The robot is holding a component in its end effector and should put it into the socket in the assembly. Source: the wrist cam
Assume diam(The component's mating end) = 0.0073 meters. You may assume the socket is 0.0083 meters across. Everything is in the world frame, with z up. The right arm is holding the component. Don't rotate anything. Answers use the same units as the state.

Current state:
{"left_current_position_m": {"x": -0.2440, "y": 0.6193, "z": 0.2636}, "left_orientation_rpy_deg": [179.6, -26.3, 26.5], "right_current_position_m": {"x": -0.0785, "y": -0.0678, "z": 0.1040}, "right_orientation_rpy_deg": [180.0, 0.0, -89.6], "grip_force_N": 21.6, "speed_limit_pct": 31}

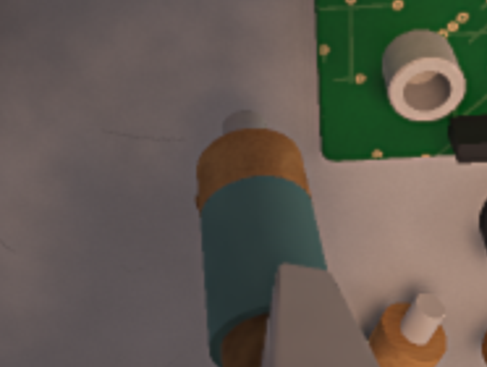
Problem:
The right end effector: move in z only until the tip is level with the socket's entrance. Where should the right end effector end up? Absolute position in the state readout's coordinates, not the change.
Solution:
{"x": -0.0785, "y": -0.0678, "z": 0.0942}
